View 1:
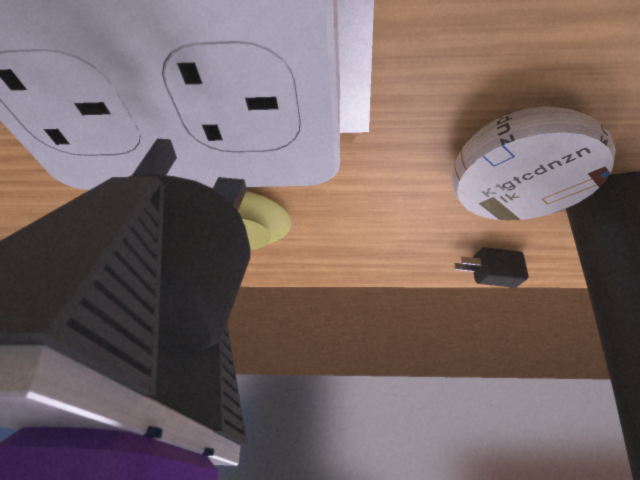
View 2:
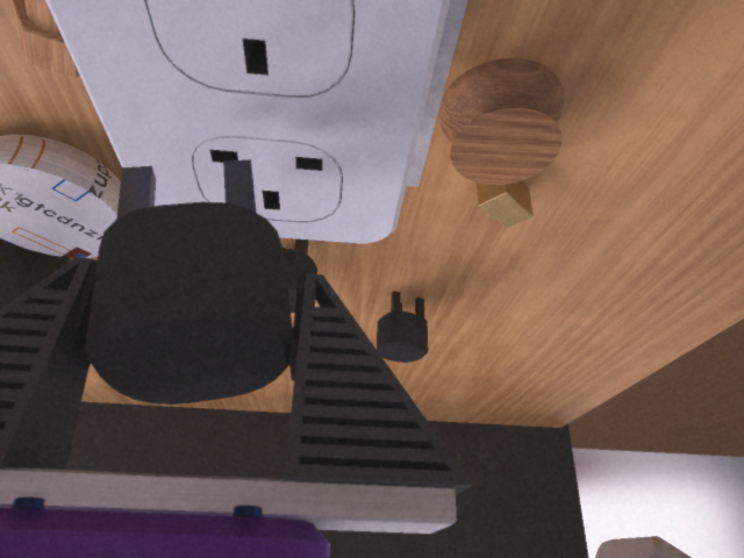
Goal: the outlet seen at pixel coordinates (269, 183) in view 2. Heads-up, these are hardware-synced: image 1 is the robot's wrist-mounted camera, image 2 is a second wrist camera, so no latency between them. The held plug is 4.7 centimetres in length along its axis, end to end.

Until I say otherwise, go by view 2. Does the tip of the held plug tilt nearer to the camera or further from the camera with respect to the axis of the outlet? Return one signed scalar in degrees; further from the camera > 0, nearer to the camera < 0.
11.0
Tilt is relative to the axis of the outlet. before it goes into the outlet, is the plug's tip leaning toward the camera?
no
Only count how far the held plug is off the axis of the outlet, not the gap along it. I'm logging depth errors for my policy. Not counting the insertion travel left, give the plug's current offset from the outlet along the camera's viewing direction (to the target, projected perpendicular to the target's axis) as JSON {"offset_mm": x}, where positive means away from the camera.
{"offset_mm": -5.9}
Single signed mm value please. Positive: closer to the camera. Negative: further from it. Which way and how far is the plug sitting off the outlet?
5.9
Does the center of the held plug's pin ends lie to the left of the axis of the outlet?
Yes
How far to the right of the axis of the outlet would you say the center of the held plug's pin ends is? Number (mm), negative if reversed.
-17.3
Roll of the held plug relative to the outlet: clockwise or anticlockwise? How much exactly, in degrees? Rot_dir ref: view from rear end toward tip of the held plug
0.0 deg
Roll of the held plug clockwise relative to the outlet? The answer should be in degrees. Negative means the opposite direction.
0.0
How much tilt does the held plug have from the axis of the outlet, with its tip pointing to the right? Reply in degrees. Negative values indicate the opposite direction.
-9.7
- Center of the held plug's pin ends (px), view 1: (208, 180)
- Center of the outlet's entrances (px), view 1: (235, 104)
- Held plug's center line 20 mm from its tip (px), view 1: (183, 229)
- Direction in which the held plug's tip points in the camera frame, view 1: [0.18, -0.74, 0.65]
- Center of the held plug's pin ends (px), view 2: (196, 198)
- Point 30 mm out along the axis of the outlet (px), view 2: (255, 277)
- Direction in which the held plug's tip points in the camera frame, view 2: [-0.20, -0.78, 0.59]
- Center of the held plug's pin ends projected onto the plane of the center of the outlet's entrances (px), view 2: (207, 154)
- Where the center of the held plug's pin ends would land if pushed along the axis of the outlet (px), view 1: (215, 142)
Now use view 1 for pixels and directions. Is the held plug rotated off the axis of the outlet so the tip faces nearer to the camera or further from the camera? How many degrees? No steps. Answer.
8.5 deg further
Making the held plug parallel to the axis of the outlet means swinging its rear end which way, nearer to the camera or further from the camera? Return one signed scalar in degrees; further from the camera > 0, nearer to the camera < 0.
8.5
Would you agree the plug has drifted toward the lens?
No
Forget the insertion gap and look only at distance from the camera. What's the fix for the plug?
Move it toward the camera.
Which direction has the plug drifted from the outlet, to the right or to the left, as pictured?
It has drifted to the left.
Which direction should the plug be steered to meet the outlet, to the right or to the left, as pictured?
It should be steered to the right.
